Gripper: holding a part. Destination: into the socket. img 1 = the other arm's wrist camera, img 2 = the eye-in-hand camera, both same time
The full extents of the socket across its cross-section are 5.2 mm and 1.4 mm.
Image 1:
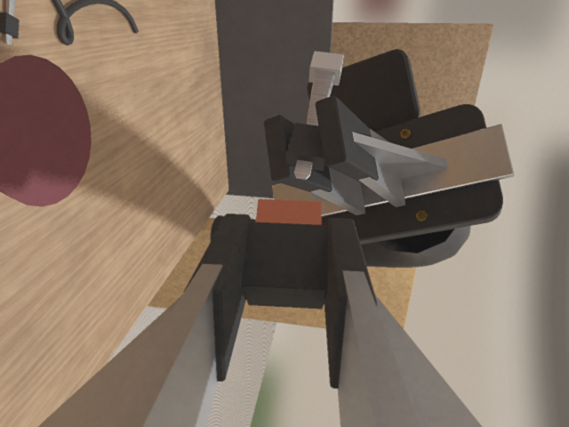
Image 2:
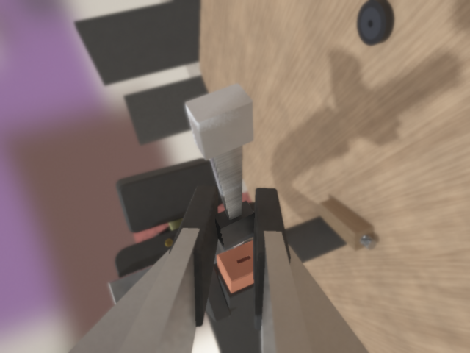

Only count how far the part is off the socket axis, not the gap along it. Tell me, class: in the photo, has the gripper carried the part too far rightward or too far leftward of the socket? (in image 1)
It has carried it too far rightward.
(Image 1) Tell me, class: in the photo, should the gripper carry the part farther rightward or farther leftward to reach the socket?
It should carry it farther leftward.
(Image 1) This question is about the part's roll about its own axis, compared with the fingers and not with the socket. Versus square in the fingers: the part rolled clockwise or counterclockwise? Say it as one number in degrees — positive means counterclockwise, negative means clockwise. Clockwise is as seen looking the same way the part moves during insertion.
29
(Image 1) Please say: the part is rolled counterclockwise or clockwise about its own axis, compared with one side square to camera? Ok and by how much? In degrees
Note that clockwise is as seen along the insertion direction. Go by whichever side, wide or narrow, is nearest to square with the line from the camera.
Unclear from this view: probably between 21° clockwise and 7° counterclockwise. I'd look again from closer, or from another side.
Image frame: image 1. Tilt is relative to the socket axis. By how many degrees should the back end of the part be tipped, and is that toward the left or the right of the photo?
8°, toward the left.
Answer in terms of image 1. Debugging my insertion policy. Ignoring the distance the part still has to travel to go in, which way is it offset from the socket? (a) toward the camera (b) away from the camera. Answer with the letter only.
b
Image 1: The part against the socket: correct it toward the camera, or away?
toward the camera
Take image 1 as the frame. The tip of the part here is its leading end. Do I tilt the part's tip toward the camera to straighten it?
No.
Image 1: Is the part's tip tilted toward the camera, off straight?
Yes.
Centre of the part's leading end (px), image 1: [301, 178]
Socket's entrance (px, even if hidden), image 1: [289, 211]
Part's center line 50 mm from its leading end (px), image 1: [324, 77]
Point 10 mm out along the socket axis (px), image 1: [291, 180]
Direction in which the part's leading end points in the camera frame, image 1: [-0.19, 0.78, -0.59]
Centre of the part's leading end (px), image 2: [238, 244]
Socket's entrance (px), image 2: [243, 259]
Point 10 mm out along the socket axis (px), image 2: [244, 243]
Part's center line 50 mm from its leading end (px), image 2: [224, 142]
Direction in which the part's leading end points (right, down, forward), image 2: [0.07, 0.60, 0.80]
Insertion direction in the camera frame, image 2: [0.00, 0.73, 0.68]
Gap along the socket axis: 11.4 mm
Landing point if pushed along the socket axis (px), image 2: [238, 263]
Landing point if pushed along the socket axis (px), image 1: [299, 213]
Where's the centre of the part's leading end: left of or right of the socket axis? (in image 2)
Left
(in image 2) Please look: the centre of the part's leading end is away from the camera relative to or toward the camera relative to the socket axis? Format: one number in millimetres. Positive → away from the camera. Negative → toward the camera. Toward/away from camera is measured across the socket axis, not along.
-1.8
